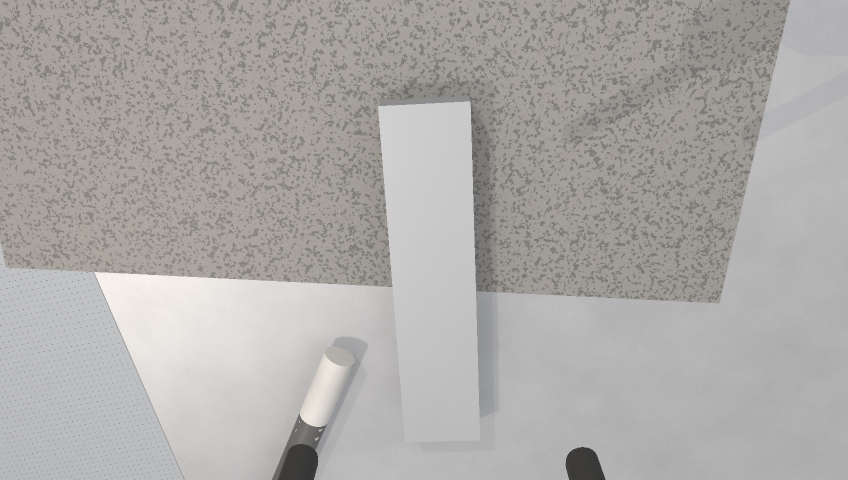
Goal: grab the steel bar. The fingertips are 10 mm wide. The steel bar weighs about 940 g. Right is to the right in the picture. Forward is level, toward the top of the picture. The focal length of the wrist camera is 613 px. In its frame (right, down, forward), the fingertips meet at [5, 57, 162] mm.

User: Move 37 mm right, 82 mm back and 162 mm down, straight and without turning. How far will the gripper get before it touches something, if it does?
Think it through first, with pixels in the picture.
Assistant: Path of the gripper's tip: [441, 456] to [506, 380]
Height above the table: 148 mm to -14 mm
After 150 mm, a finger hits the steel bar at [428, 382].
Answer: About 150 mm

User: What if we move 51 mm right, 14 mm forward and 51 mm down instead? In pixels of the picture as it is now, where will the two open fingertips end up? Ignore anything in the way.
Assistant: [497, 320] and [693, 321]

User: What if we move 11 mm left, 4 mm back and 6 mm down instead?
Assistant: [284, 453] and [519, 456]
